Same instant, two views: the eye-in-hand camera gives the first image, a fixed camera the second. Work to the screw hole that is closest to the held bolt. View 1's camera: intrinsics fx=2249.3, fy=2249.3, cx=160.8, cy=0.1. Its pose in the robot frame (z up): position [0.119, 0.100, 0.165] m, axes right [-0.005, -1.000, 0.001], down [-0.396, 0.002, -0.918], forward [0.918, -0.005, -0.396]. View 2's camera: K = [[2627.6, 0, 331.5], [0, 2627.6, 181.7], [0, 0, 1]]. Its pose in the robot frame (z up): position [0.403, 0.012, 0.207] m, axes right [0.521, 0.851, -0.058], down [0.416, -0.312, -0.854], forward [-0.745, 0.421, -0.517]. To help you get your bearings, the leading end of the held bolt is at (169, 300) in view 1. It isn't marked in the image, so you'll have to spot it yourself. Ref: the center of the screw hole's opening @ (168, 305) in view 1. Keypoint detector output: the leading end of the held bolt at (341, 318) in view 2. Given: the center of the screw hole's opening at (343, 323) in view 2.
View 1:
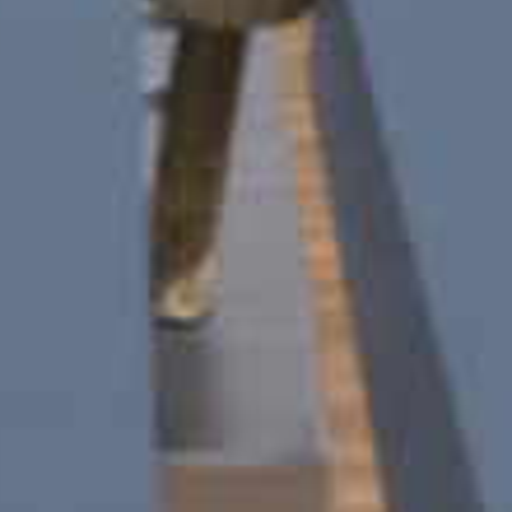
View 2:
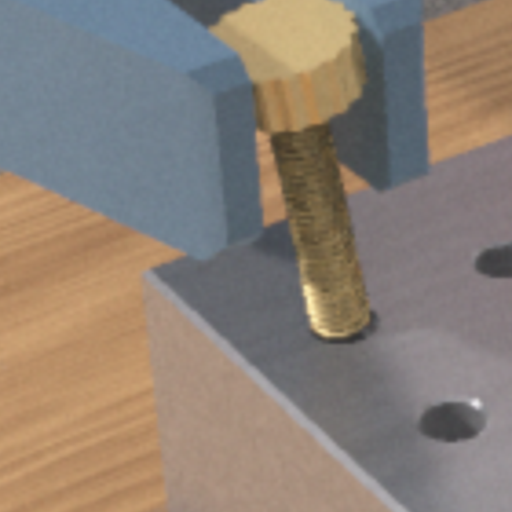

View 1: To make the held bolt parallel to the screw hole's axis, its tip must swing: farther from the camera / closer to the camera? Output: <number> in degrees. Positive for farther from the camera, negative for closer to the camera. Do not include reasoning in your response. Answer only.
0

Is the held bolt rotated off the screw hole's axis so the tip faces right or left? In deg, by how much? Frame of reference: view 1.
8° left
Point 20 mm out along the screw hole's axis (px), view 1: (168, 31)
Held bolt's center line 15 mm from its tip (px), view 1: (202, 98)
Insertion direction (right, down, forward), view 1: [0.00, 0.92, 0.40]
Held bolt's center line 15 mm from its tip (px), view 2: (308, 169)
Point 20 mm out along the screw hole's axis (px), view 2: (328, 109)
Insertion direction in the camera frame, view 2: [0.06, 0.85, 0.52]
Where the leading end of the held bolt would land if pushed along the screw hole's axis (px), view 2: (342, 323)
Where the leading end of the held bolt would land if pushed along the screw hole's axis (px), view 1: (169, 306)

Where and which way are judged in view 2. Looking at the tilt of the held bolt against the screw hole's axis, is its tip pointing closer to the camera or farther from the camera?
Farther
